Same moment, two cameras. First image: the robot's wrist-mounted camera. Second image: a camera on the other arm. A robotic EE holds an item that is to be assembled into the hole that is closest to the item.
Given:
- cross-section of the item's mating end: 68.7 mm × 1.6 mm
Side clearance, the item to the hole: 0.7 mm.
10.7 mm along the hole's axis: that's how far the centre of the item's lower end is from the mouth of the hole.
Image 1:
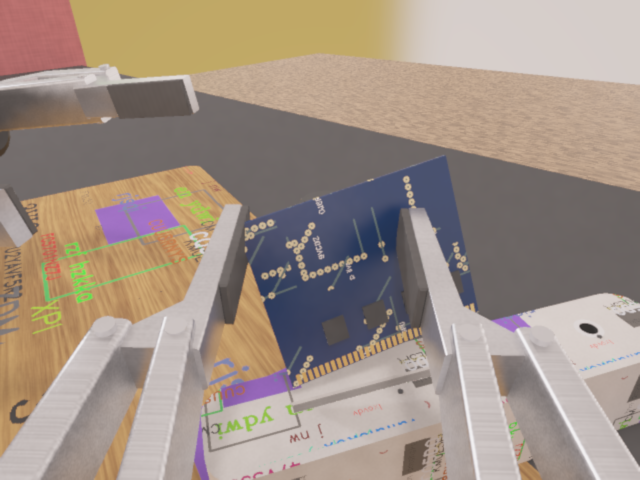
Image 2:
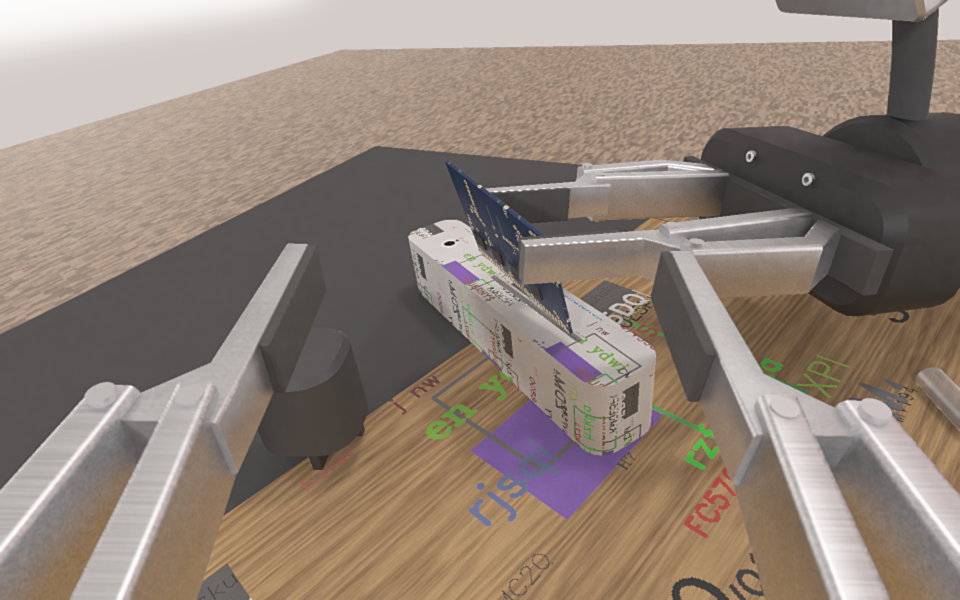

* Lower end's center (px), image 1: [388, 347]
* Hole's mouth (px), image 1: [393, 380]
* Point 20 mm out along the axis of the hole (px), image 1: [397, 335]
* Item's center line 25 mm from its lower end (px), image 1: [370, 281]
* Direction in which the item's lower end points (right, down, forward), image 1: [0.28, 0.92, 0.26]
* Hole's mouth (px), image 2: [532, 304]
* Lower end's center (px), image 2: [522, 288]
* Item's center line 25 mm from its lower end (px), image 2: [510, 251]
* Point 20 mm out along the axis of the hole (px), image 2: [529, 267]
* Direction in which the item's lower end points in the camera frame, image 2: [0.26, 0.62, 0.74]
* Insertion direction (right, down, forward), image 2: [0.10, 0.84, 0.53]
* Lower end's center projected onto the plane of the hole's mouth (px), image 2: [523, 308]
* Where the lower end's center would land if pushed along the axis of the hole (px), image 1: [387, 370]
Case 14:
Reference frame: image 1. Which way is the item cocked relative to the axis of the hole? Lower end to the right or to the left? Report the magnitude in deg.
17° right
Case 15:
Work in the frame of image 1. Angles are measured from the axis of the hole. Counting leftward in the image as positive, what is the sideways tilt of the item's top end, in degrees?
17°
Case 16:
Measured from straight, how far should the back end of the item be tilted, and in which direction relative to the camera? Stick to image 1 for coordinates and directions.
11°, toward the camera
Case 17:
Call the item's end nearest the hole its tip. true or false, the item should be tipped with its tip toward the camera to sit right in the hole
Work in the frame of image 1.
false
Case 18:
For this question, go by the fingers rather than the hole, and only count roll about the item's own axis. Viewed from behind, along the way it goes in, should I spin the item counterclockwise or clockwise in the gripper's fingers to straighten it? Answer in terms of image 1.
clockwise
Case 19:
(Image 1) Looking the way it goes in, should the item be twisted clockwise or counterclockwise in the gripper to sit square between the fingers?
It should be twisted clockwise in the gripper.
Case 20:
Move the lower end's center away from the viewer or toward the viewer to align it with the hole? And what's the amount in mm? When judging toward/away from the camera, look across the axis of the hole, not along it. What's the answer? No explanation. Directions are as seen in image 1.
4.1 mm toward
